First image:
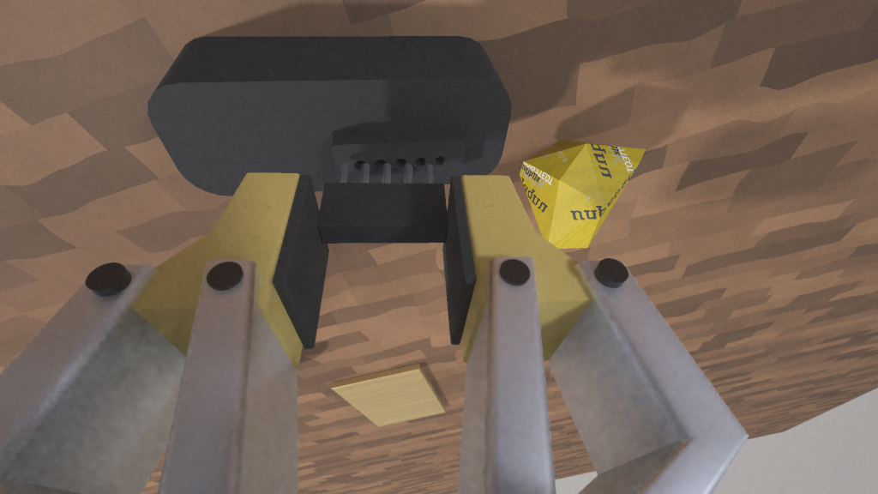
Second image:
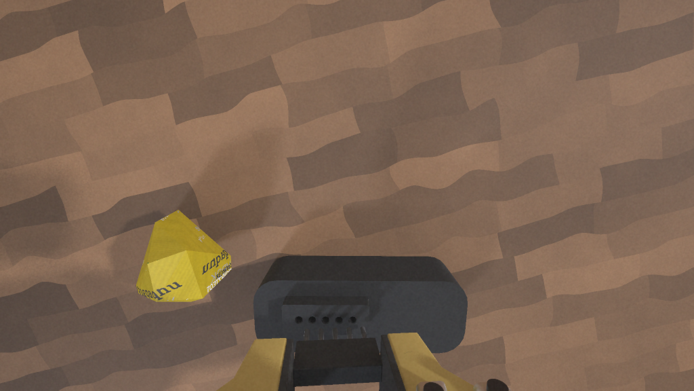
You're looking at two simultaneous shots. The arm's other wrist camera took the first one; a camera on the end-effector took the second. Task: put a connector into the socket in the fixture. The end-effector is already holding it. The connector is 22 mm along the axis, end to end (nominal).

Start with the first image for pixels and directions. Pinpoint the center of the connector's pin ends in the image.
(386, 166)
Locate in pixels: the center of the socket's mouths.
(400, 163)
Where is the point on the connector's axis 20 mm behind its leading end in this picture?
(384, 227)
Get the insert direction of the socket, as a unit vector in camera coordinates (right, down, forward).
[-0.15, -0.76, 0.64]
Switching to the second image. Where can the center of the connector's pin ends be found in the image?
(335, 329)
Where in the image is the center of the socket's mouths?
(325, 320)
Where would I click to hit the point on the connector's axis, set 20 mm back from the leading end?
(337, 370)
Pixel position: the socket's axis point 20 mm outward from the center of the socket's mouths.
(320, 359)
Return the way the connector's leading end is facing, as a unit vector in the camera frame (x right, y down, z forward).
[-0.08, -0.18, 0.98]
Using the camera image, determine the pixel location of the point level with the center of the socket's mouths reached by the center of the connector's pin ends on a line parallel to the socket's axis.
(335, 324)
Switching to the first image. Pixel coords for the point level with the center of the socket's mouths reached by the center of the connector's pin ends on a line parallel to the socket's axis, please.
(386, 158)
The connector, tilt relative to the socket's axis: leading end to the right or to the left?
Right
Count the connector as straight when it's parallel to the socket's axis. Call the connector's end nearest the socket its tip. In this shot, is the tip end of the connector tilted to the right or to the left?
It's tilted to the right.
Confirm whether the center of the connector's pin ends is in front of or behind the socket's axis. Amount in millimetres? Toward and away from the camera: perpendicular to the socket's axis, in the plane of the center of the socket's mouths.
In front, 2.0 mm
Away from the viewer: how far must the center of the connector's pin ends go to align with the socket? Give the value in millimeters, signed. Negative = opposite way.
2.0
